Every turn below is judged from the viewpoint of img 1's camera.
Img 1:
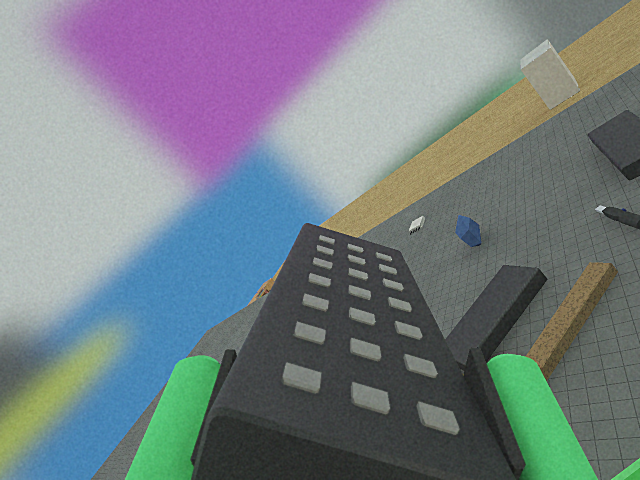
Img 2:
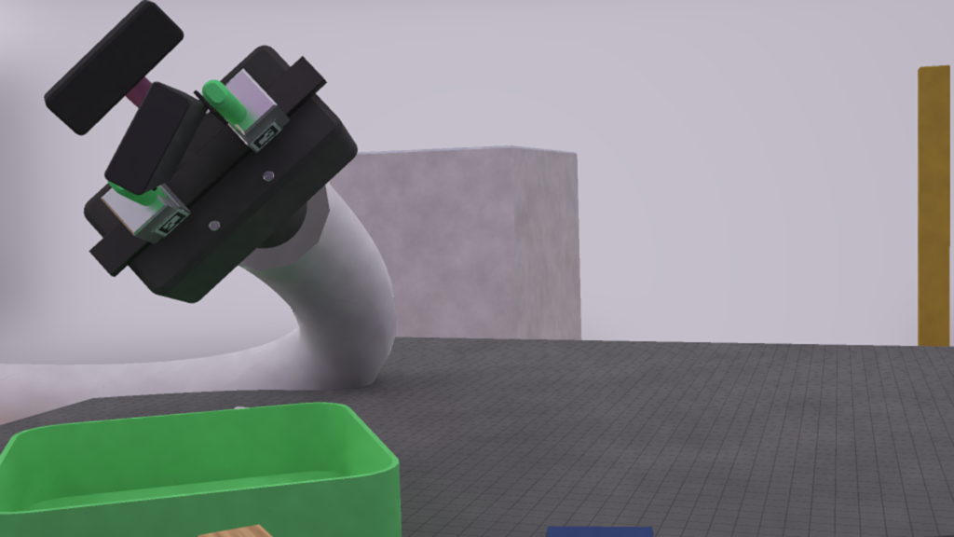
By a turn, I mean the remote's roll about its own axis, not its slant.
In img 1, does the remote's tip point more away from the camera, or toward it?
away

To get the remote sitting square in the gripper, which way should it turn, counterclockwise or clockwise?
counterclockwise
